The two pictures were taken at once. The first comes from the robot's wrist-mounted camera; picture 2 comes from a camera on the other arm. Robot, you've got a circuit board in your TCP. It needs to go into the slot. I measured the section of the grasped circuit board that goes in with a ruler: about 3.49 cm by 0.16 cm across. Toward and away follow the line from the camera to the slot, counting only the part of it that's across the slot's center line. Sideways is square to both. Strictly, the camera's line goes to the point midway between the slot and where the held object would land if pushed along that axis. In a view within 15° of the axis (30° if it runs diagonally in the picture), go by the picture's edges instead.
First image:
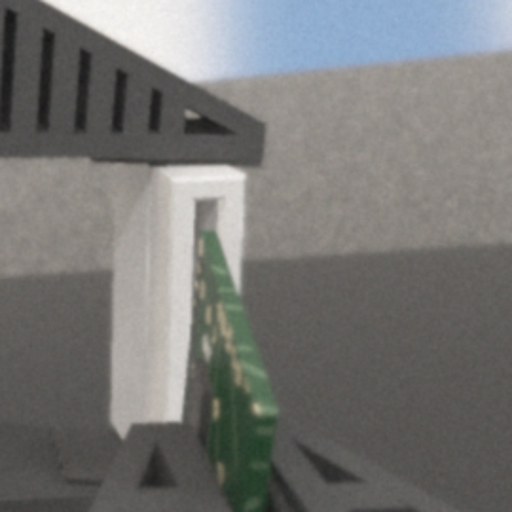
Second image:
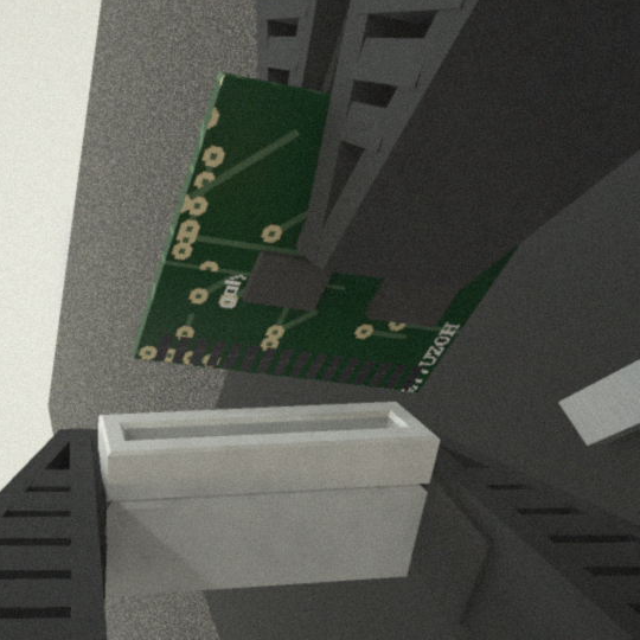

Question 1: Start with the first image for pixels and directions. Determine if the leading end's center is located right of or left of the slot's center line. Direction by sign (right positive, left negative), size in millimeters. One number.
-2.9
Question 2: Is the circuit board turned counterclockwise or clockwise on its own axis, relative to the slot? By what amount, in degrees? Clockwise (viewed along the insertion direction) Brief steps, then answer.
Across its leading end, its midline runs from (185, 372) to (200, 373)
Matched to the slot, that would run from (185, 372) to (200, 372)
So it's rolled about 1° clockwise
=> 1 degree clockwise
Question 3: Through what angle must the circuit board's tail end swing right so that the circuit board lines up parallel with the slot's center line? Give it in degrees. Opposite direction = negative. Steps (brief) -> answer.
Leading end at (193, 372)
10 mm back along its center line: (205, 429)
If it were straight, that would be at (230, 414)
The difference has a component of 28.9 px left
At about 10.03 px/mm, that's 28.9 / 10.03 = 2.9 mm
Its tail end leans asin(2.9 / 10) = 17° that way, so its leading end points right
=> 17
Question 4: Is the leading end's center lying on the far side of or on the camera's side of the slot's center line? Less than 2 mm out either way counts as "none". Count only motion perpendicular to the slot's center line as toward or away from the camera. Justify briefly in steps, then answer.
The first image: leading end at (193, 372), slot at (202, 346)
The second image: leading end at (278, 372), slot at (263, 424)
Let g be the gap along the axis, d the offset away from the first image's camera, and s the offset to the right in the first image
s ≈ -2.9 mm
In the first image it looks 1.3 mm out along the axis: 0.52 g + 0.86 d + 0.02 s = 1.3
In the second image it looks 6.1 mm out along the axis: 0.85 g + 0.48 d + 0.2 s = 6.1
Solving: g = 10.6 mm, d = -4.8 mm
=> Camera's side
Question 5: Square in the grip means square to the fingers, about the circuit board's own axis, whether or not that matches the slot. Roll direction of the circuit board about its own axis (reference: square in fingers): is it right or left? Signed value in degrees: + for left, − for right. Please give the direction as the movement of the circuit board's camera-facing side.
0
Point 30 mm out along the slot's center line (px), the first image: (330, 474)
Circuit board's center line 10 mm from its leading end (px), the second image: (313, 302)
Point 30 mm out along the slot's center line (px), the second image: (292, 196)
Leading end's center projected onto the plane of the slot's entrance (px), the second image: (268, 449)
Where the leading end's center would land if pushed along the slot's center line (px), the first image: (160, 336)
